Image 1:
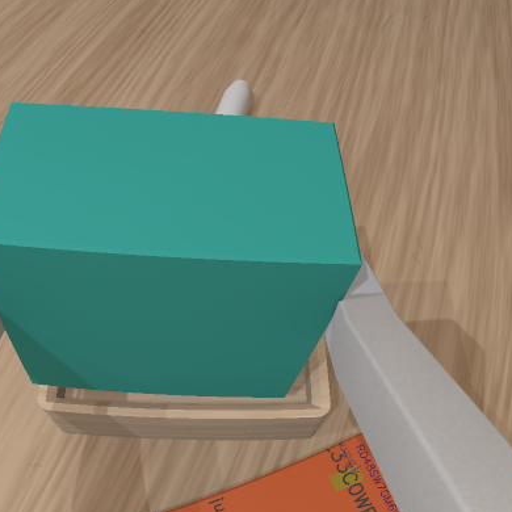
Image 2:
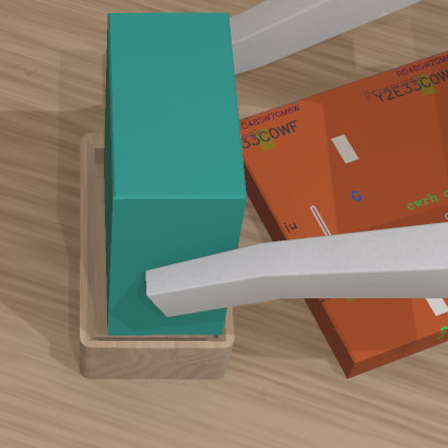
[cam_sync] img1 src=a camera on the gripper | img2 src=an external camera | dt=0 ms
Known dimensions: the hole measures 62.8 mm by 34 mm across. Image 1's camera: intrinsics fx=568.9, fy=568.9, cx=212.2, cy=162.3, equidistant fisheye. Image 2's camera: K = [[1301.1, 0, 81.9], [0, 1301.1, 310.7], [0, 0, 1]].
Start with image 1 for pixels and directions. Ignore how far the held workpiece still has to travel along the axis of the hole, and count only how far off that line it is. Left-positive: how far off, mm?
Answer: 5.7 mm
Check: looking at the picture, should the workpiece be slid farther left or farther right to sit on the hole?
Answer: Farther right
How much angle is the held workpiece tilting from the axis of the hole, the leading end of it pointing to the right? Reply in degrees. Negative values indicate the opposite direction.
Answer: -5
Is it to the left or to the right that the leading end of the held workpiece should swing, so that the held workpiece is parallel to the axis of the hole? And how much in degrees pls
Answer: 5° right
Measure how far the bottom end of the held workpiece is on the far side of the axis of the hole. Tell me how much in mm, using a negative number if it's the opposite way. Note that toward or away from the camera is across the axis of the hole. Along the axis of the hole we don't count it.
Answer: -0.4
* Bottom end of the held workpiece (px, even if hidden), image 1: [161, 336]
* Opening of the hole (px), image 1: [184, 338]
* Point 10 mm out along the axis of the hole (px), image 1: [182, 321]
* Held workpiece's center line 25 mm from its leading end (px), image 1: [162, 286]
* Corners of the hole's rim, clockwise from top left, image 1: [72, 278], [303, 281], [313, 401], [54, 395]
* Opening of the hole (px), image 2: [154, 235]
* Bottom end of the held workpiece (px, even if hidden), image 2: [160, 245]
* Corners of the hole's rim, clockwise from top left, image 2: [94, 144], [209, 145], [218, 334], [94, 334]
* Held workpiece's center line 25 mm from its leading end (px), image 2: [165, 190]
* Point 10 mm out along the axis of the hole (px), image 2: [156, 217]
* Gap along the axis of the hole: 3.9 mm
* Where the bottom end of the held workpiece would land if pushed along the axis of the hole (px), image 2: [159, 252]
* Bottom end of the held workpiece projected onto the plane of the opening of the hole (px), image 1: [162, 343]
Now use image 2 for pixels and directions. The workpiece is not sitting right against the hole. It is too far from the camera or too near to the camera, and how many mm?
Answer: Too near to the camera, by 5.4 mm.
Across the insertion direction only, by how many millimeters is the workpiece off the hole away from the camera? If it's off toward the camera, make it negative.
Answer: -5.4 mm
